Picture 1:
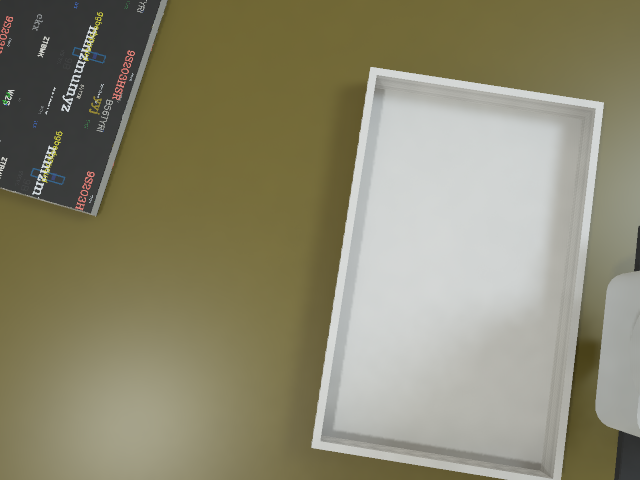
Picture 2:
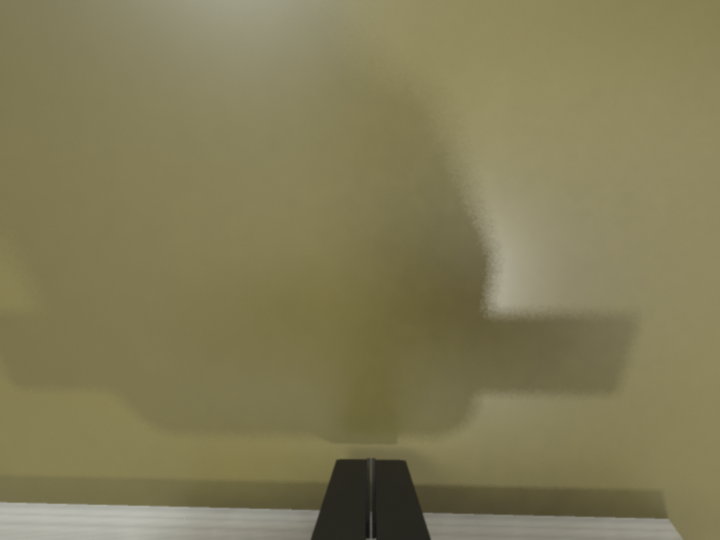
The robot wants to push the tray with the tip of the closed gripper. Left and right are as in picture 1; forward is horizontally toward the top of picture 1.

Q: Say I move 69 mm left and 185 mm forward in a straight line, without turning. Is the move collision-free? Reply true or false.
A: false
